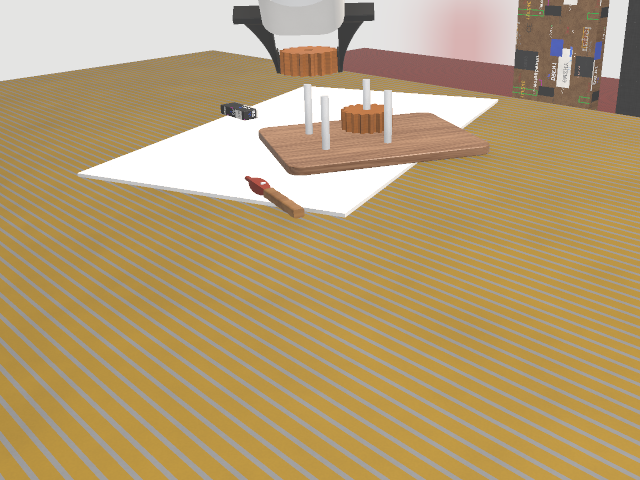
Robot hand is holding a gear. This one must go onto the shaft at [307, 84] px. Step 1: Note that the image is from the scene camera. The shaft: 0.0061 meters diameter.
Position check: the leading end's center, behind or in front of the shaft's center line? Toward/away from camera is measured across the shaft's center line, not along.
in front

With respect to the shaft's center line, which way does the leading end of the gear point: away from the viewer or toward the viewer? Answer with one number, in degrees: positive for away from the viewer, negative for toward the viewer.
0

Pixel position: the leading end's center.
(309, 71)

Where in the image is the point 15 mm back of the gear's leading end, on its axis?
(308, 51)

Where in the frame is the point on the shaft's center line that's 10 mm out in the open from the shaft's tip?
(306, 71)

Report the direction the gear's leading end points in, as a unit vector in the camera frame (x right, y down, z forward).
[0.03, 0.92, 0.38]

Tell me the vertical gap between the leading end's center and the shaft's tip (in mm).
17.3 mm

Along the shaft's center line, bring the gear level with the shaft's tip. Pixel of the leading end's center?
(310, 95)
